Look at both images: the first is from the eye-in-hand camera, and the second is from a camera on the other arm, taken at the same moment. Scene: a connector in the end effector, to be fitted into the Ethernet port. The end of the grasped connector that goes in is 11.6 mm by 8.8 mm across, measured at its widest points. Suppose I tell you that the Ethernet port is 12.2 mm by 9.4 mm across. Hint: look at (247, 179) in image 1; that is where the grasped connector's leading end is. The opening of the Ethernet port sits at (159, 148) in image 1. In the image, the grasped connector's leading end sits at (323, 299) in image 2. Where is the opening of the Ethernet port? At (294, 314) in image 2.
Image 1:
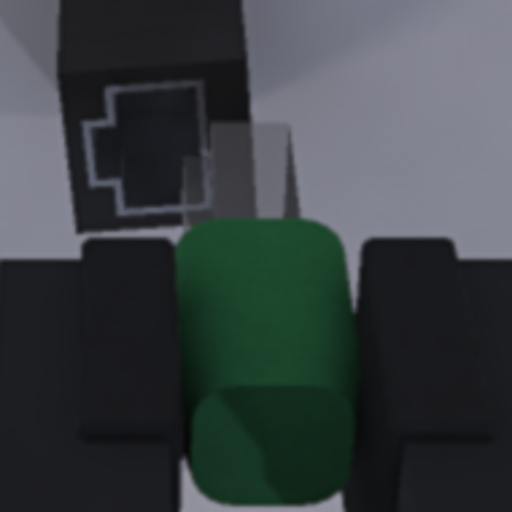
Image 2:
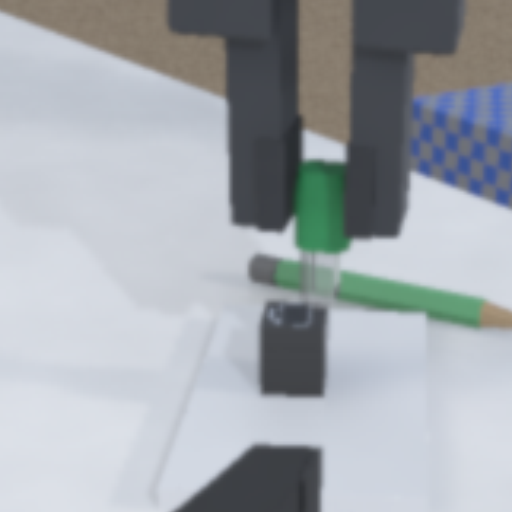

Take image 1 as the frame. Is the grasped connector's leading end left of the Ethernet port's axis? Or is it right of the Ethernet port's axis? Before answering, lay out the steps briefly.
Tip at (247, 179), Ethernet port at (159, 148)
Gap along the axis ≈ 4.8 mm
Pushed straight in, it lands at (244, 148)
Its miss has a component of 84.6 px right
Scale that way ≈ 11.47 px/mm
Offset = 84.6 / 11.47 = 7.4 mm
Answer: right
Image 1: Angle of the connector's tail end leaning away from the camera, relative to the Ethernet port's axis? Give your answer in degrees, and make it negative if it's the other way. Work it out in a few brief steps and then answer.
Tip at (247, 179)
30 mm back along its center line: (268, 405)
If it were straight, that would be at (268, 405)
The difference has a component of 0.0 px closer to the camera
At about 10.31 px/mm, that's 0.0 / 10.31 = 0.0 mm
Its tail end leans asin(0.0 / 30) = 0° that way
Answer: 0
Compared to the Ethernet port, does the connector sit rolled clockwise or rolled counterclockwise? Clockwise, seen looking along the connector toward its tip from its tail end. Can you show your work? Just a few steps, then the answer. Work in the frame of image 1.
Across its tip, its midline runs from (195, 179) to (298, 179)
Matched to the Ethernet port, that would run from (195, 182) to (298, 175)
So it's rolled about 5° clockwise
Answer: clockwise
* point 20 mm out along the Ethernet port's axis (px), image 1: (164, 286)
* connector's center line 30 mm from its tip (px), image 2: (324, 185)
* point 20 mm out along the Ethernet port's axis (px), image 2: (294, 240)
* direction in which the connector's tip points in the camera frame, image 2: [-0.07, 0.87, 0.48]
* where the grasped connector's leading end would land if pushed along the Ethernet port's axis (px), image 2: (323, 316)
